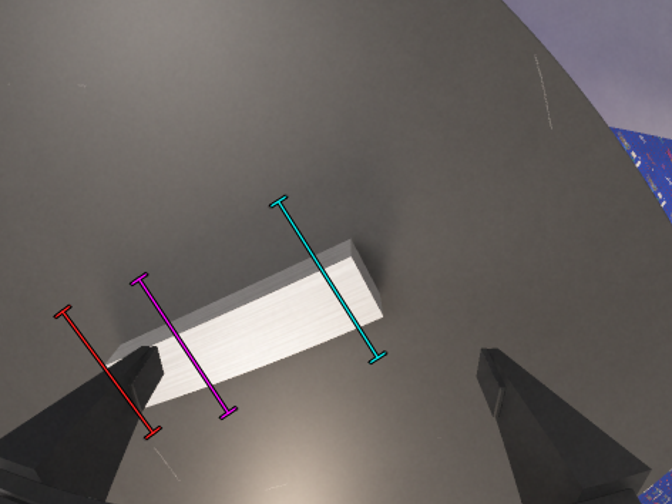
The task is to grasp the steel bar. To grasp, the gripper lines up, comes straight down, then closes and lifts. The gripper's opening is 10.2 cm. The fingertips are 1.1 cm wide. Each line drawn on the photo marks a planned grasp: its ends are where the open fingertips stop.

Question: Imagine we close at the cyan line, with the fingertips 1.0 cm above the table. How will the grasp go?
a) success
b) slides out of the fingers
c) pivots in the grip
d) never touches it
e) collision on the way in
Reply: c
